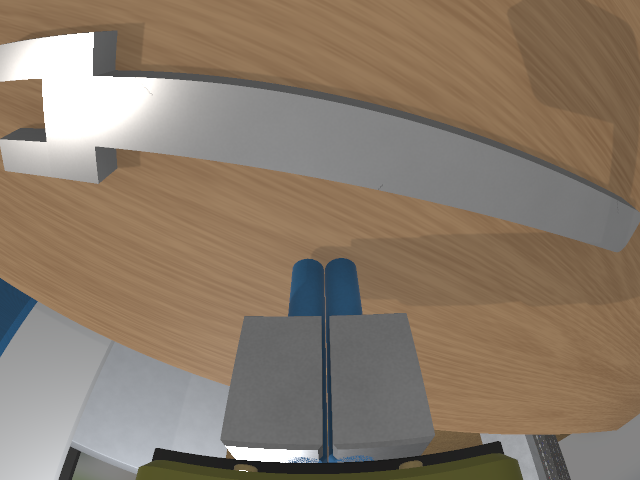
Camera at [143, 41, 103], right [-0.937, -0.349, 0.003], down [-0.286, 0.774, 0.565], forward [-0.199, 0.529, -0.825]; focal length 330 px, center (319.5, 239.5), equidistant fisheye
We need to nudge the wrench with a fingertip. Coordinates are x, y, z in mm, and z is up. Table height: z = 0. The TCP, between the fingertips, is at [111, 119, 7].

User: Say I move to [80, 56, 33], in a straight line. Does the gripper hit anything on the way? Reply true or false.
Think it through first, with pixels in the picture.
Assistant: Path of the gripper's tip: [324, 278] to [516, 203]
Height above the table: 7 mm to 33 mm
Nothing is in the way.
Answer: false

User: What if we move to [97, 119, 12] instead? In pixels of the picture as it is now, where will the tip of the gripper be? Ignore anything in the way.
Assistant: [358, 296]
